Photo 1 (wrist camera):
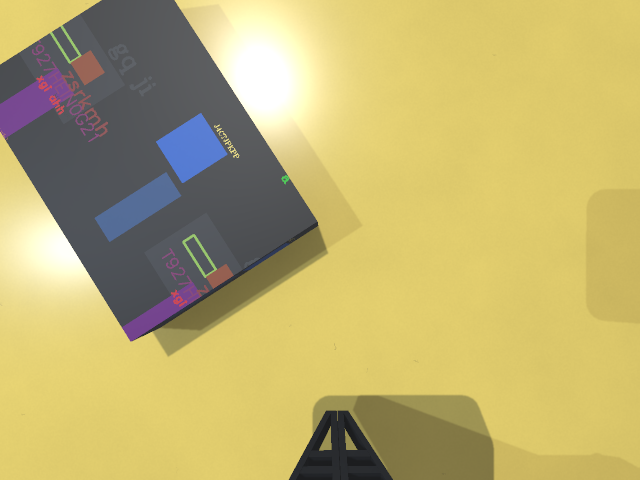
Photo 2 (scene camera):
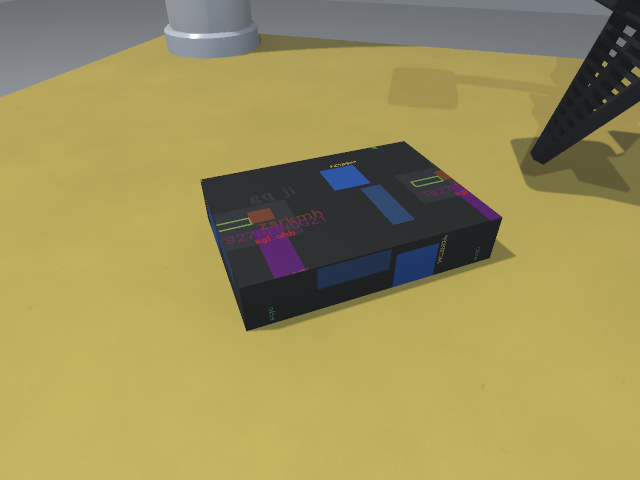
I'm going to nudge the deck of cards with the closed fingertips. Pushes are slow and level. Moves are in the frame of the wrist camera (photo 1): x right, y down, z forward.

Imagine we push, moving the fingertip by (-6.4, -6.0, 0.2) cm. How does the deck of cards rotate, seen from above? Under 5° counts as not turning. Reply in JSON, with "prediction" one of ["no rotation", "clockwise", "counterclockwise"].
{"prediction": "clockwise"}

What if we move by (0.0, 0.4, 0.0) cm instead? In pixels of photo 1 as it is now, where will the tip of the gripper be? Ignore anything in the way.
(336, 428)

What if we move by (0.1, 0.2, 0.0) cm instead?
(338, 421)
